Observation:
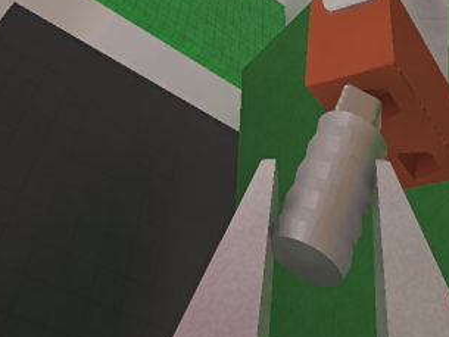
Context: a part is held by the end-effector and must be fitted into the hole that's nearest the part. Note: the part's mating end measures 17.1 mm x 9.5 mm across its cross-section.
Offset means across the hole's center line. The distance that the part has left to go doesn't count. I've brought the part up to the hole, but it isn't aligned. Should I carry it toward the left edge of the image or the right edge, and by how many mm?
The right edge, 3.6 mm
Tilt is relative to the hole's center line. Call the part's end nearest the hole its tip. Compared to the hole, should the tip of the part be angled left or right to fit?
Left.
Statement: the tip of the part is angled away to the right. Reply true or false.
true
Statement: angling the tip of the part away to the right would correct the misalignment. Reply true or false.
false
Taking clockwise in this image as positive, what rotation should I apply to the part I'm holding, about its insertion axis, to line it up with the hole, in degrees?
-23°
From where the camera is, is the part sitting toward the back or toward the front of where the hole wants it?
front
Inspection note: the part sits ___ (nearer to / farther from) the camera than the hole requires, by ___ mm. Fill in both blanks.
Nearer to, 9.6 mm
